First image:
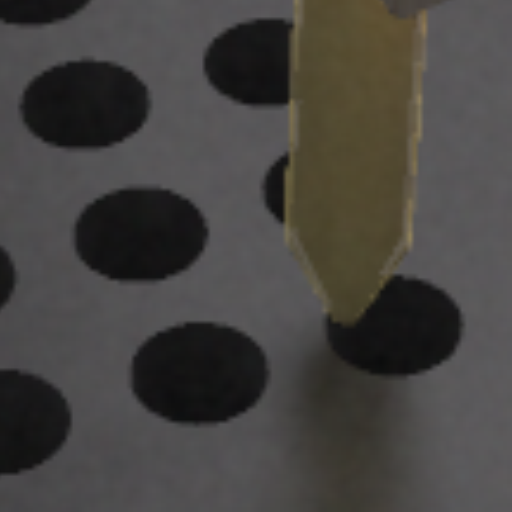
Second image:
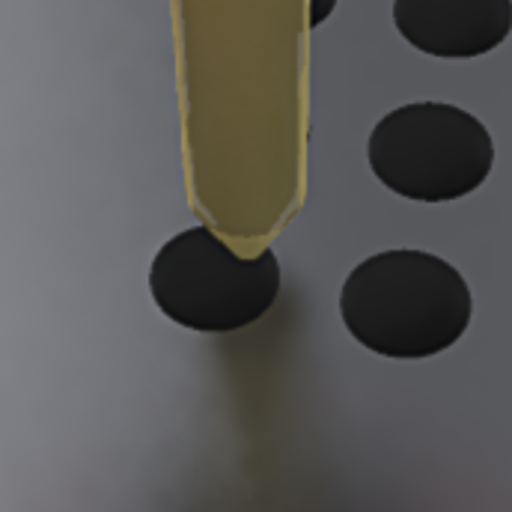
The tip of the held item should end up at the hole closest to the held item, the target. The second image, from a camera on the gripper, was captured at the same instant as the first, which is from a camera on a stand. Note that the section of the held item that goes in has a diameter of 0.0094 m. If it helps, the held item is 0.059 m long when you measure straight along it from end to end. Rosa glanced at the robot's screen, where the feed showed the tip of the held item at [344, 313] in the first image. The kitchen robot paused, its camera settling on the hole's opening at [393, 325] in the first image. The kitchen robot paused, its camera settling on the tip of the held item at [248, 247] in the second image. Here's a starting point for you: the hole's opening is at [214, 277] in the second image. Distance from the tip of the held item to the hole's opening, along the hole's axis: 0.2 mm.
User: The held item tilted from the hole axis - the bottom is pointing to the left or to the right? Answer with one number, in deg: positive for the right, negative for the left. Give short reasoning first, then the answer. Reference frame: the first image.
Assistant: Bottom at [344, 313]
20 mm back along its center line: [354, 119]
If it were straight, that would be at [345, 122]
The difference has a component of 8.9 px to the right
At about 13.89 px/mm, that's 8.9 / 13.89 = 0.6 mm
Its upper end leans asin(0.6 / 20) = 2° that way, so its bottom points to the left
Answer: -2
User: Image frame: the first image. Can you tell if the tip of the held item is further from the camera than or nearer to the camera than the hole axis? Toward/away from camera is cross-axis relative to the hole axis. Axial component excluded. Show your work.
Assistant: The first image: bottom at [344, 313], hole at [393, 325]
The second image: bottom at [248, 247], hole at [214, 277]
Let g be the gap along the axis, d the offset away from the first image's camera, and s the offset to the right in the first image
s ≈ -3.7 mm
In the first image it looks 0.8 mm out along the axis: 0.69 g + 0.73 d + 0.01 s = 0.8
In the second image it looks 2.3 mm out along the axis: 0.57 g - 0.44 d - 0.69 s = 2.3
Solving: g = 0.3 mm, d = 0.9 mm
Answer: Further
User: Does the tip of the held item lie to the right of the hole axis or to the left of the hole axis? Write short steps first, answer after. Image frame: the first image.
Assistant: Bottom at [344, 313], hole at [393, 325]
Gap along the axis ≈ 0.2 mm
Pushed straight in, it lands at [344, 315]
Its miss has a component of 49.2 px to the left
Scale that way ≈ 13.2 px/mm
Offset = 49.2 / 13.2 = 3.7 mm
Answer: Left
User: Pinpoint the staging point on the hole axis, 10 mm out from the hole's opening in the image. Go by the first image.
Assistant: [395, 232]
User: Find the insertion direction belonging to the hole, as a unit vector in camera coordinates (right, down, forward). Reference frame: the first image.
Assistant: [0.02, 0.68, 0.73]
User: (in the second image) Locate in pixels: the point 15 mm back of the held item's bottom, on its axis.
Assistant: [244, 135]
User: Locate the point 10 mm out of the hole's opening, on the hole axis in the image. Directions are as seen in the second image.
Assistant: [210, 202]
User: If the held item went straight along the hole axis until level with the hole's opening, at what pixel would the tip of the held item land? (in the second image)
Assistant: [248, 248]
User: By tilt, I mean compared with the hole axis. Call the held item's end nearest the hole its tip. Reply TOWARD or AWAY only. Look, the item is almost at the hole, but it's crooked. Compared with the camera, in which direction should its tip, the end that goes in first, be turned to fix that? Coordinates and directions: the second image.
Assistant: TOWARD
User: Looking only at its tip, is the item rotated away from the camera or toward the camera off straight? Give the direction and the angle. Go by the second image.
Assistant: Away from the camera, 2°
